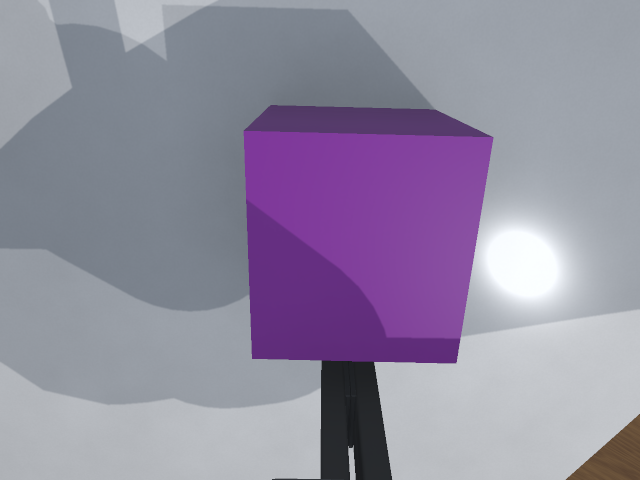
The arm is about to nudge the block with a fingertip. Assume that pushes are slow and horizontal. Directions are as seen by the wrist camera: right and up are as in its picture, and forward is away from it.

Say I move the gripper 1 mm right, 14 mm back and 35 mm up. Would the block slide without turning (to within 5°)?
Yes
